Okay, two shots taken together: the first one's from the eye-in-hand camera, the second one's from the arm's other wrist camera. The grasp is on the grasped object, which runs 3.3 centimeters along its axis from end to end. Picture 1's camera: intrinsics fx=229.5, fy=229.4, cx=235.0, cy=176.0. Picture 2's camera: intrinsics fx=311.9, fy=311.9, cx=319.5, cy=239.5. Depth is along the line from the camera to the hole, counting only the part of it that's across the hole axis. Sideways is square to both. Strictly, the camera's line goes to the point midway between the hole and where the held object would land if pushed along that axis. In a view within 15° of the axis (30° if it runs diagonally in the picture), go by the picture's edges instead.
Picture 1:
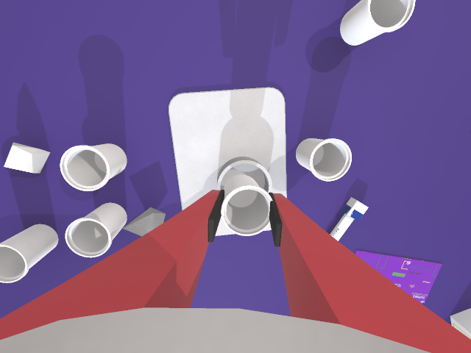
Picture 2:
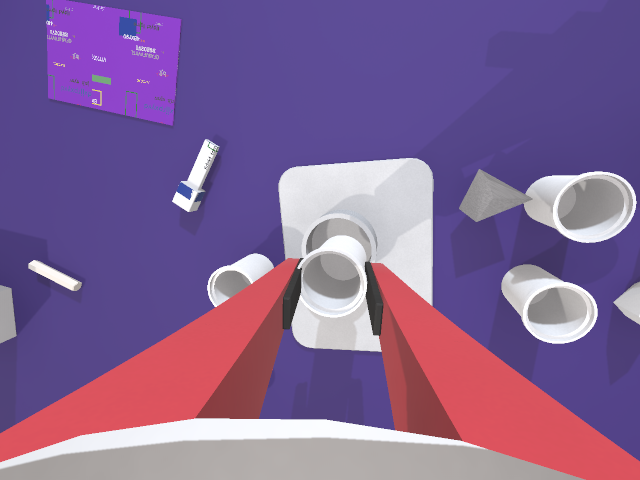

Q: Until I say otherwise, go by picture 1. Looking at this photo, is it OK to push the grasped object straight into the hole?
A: Yes. It's lined up and straight, so push it straight in.
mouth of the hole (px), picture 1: [244, 187]
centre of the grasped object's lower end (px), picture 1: [241, 191]
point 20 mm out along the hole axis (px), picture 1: [248, 196]
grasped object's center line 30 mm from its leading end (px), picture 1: [247, 209]
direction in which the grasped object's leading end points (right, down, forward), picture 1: [-0.08, -0.24, 0.97]
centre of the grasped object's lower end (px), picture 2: [342, 258]
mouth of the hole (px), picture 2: [338, 250]
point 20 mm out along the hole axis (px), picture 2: [331, 262]
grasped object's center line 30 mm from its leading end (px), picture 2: [331, 281]
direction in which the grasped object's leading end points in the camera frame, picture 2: [0.21, -0.22, 0.95]
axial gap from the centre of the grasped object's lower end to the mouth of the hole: 11 mm
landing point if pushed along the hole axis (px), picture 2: [345, 252]
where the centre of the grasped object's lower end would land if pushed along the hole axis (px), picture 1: [239, 186]
